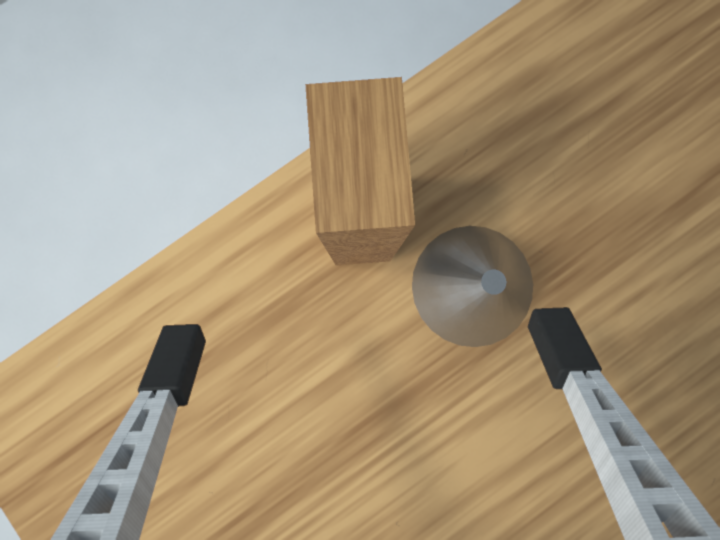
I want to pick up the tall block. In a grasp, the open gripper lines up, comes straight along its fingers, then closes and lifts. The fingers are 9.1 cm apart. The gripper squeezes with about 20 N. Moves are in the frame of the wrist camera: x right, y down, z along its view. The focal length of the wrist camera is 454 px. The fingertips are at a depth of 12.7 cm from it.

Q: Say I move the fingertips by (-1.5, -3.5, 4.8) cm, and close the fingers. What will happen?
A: It's held firmly, and lifts cleanly.

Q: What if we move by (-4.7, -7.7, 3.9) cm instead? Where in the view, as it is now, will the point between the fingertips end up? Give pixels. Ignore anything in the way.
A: (237, 101)

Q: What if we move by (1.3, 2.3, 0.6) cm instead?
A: (411, 400)
